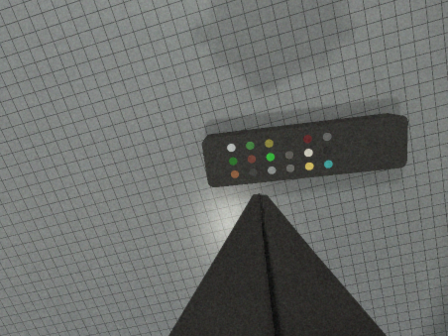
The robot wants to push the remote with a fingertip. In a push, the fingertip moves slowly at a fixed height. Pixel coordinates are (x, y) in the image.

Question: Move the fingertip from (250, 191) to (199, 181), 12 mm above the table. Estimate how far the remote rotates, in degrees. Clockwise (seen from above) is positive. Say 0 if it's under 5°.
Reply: 0
